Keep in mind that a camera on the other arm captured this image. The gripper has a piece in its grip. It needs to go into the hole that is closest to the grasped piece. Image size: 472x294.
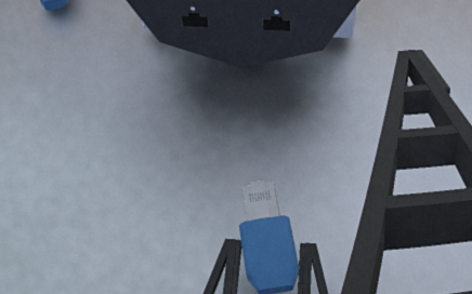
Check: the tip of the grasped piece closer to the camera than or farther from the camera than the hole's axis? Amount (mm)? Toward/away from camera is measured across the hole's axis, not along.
3.5 mm farther
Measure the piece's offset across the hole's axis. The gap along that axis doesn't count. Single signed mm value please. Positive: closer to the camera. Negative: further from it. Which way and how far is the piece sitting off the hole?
-3.5
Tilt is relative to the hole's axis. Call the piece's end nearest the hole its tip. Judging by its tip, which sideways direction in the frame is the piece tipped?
Left
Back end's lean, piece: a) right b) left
a
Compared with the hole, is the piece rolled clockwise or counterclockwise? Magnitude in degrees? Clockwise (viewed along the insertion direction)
2° counterclockwise
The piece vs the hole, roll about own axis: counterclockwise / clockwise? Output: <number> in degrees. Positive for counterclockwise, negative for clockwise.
2
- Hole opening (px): (276, 25)
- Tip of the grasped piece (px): (258, 187)
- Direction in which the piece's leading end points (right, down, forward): [-0.17, -0.72, 0.68]
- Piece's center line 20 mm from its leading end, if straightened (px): (253, 237)
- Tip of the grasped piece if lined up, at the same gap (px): (262, 183)
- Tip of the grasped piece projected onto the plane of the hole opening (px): (272, 30)
